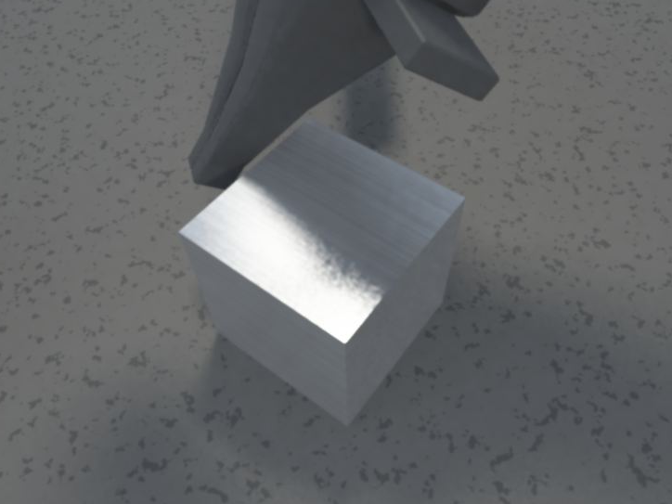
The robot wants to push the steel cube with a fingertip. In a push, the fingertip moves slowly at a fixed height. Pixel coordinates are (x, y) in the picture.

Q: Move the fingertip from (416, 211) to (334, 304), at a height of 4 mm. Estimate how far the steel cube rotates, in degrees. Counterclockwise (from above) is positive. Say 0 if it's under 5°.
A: 0
